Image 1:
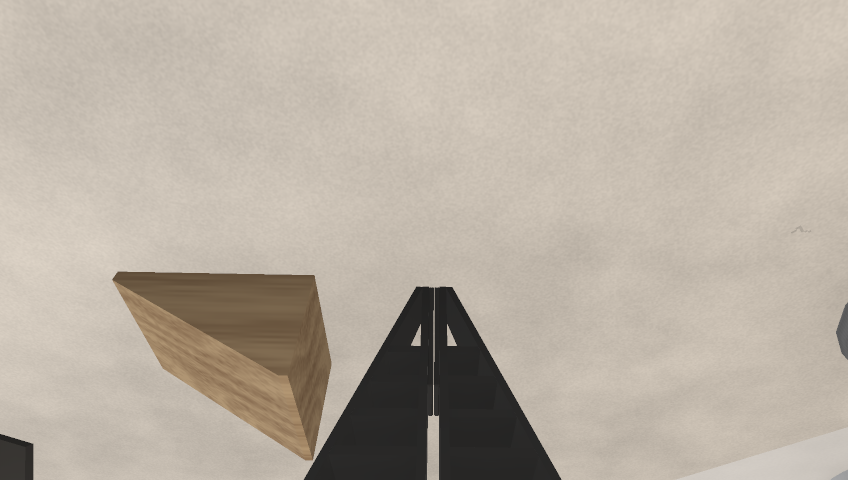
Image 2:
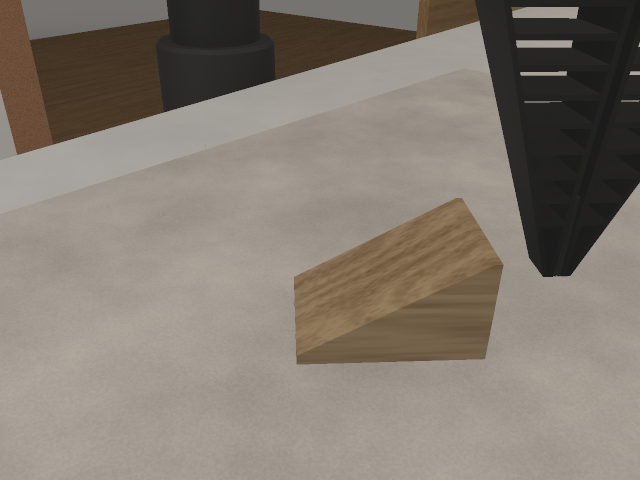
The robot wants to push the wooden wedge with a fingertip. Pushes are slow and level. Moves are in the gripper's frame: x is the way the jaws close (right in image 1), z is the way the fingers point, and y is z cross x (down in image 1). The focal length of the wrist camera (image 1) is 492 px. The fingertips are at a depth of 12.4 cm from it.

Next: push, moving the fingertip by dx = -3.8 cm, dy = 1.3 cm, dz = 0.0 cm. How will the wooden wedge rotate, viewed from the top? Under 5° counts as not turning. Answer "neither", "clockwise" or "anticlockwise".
neither

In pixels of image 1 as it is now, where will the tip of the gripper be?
[293, 333]

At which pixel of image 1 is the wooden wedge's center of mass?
[247, 352]

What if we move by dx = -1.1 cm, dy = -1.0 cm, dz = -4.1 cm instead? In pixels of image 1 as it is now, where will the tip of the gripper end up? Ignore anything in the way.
[369, 439]
